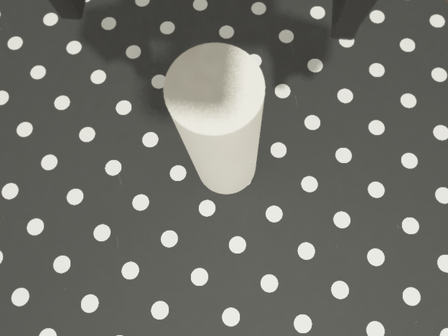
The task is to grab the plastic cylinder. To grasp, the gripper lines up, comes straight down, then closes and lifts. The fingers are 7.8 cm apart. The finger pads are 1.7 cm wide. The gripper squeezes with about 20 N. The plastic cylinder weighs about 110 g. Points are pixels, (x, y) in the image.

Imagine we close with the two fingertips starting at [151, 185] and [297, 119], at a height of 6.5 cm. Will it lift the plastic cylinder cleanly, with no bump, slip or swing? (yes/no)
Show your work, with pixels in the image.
Way in: clear.
The fingers overlap it by 3.8 cm from their tips.
Width at the pads: 3.8 cm
Once gripped, the pads press on it about 10° from head-on.
Weight: about 110 g
Center of mass: [222, 137], 1.3 cm horizontally from the middle of where it's gripped
The pads can hold that.
Answer: yes
